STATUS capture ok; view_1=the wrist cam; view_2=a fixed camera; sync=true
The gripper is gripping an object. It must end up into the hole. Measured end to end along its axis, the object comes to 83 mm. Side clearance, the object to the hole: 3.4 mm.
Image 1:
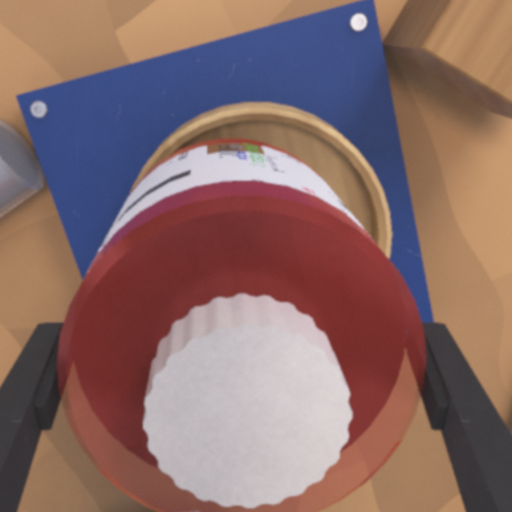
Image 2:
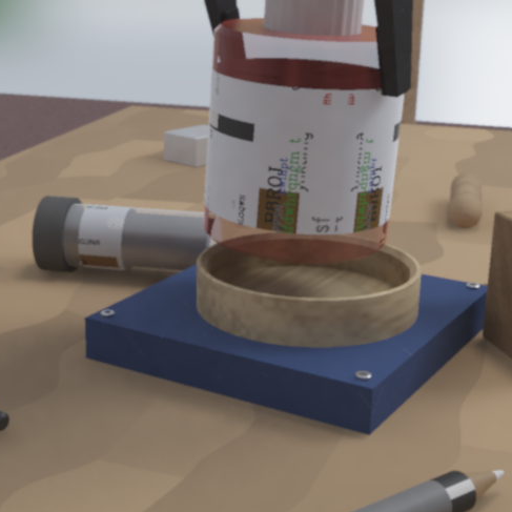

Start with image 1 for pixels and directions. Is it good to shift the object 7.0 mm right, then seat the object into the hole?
Not yet. Swing the object's back end 2.6 deg left, pivoting on its leading end. Then make that move, and guide it straight in.
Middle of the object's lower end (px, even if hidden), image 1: x=231, y=253
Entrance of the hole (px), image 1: x=256, y=244
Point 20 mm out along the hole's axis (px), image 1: x=258, y=269
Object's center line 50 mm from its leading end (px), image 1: x=239, y=329
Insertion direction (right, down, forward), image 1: [0.00, -0.31, 0.95]
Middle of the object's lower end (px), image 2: x=293, y=235
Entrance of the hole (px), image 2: x=307, y=262
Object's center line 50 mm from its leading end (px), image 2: x=306, y=92
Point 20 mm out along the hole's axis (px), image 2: x=310, y=206
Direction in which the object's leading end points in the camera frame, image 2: [-0.05, 0.94, 0.34]
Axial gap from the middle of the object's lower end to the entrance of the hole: 7.8 mm
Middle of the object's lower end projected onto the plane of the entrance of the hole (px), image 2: x=292, y=257
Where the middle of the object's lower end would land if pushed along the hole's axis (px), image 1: x=232, y=244
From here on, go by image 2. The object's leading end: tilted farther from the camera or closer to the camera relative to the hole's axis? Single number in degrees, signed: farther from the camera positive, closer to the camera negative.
+0.8
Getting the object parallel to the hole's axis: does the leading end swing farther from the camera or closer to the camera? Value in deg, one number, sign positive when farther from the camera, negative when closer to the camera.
-0.8
